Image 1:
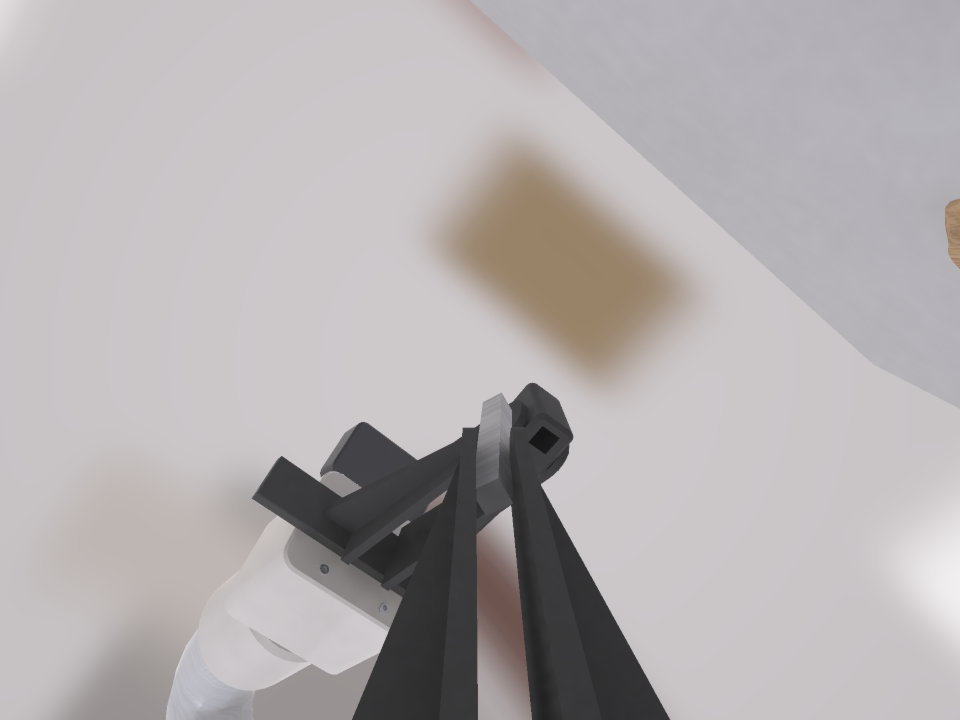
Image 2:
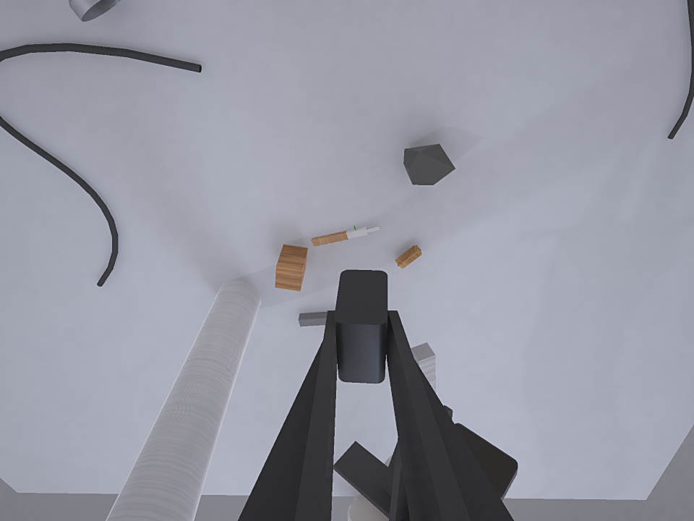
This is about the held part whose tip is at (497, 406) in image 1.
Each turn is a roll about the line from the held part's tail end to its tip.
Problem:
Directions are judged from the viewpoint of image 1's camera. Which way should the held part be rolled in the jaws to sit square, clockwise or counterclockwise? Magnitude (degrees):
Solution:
29 degrees clockwise
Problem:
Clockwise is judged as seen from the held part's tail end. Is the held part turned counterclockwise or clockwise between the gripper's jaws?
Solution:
counterclockwise
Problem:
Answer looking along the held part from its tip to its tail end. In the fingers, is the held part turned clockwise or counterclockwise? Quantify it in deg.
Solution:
29 degrees clockwise
